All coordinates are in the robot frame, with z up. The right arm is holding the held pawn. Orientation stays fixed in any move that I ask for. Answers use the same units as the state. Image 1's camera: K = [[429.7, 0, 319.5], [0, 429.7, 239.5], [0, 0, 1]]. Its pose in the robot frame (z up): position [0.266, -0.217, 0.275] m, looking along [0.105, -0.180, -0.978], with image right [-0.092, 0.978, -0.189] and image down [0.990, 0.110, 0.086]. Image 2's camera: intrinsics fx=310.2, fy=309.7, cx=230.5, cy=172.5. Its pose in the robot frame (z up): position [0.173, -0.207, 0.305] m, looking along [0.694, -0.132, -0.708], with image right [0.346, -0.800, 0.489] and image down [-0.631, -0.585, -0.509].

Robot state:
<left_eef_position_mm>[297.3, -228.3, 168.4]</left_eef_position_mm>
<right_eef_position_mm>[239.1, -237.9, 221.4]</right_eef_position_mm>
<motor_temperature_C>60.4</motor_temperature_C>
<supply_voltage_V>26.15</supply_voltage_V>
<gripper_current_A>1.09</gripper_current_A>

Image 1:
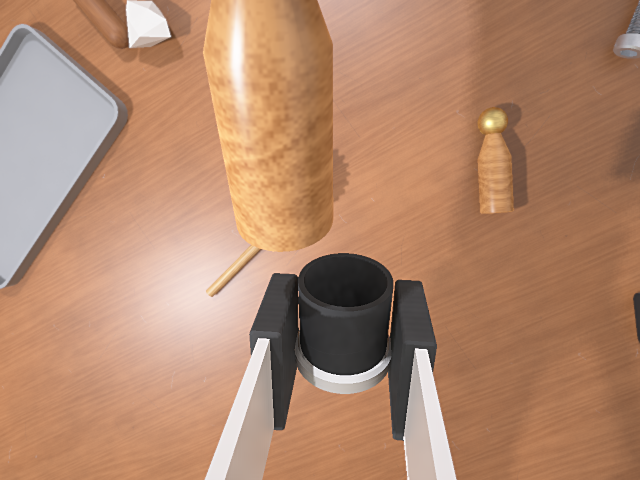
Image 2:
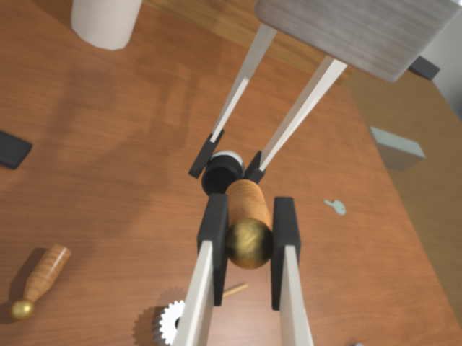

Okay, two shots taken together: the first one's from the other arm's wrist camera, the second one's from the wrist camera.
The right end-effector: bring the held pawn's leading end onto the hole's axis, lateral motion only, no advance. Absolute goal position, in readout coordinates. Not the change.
[235.4, -227.2, 214.0]
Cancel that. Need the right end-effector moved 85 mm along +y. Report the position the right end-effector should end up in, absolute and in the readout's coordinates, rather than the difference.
[239.1, -152.9, 221.4]
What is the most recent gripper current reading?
1.09 A
